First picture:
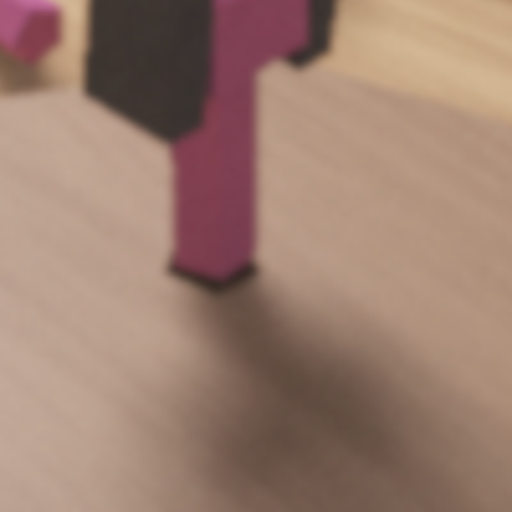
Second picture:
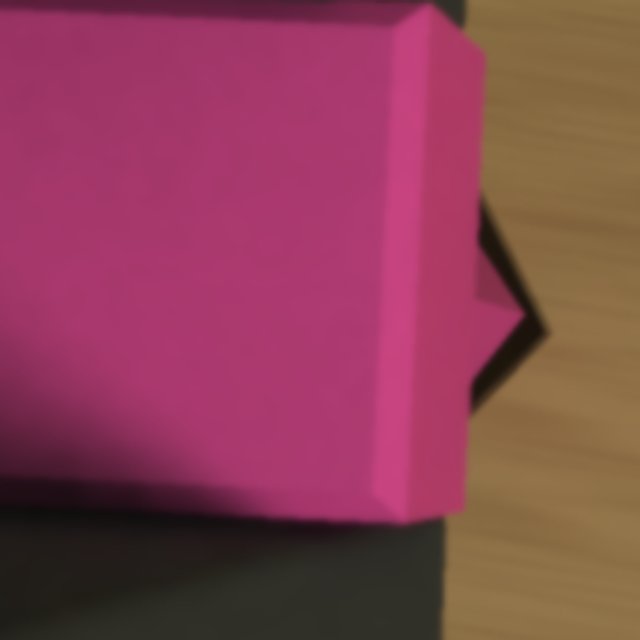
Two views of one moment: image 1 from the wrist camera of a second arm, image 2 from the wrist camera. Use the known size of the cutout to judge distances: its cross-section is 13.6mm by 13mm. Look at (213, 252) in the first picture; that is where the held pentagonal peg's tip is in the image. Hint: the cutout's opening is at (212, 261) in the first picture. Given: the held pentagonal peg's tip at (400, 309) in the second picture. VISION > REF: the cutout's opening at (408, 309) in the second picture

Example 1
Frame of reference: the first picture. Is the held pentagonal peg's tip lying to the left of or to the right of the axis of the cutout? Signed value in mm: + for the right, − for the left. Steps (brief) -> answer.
Tip at (213, 252), cutout at (212, 261)
Gap along the axis ≈ 1.5 mm
Pushed straight in, it lands at (212, 261)
Its miss has a component of 0.4 px to the right
Scale that way ≈ 7.16 px/mm
Offset = 0.4 / 7.16 = 0.1 mm
=> 0.1
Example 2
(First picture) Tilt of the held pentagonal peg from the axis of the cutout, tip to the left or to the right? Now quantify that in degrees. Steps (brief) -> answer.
Tip at (213, 252)
20 mm back along its center line: (211, 134)
If it were straight, that would be at (219, 135)
The difference has a component of 8.4 px to the left
At about 7.47 px/mm, that's 8.4 / 7.47 = 1.1 mm
Its rear end leans asin(1.1 / 20) = 3° that way, so its tip points to the right
=> 3° right
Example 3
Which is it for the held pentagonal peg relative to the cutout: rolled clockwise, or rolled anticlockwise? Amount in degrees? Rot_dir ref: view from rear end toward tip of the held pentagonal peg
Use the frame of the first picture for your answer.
7° anticlockwise
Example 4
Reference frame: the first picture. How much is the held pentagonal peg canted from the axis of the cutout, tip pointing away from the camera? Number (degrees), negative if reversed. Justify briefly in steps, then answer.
If it were straight, the held pentagonal peg would be seen about 52° from end-on
It's seen about 52° from end-on
Its rear end leans 52 - 52 = 0°
=> 0
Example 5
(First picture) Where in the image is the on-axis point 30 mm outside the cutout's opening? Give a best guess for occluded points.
(222, 82)
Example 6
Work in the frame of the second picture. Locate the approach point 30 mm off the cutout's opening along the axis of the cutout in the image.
(244, 298)
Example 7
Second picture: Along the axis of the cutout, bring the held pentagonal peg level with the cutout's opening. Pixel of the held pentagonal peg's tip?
(407, 309)
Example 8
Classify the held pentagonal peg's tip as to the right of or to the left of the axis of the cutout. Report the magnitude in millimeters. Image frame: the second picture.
0.1 mm left
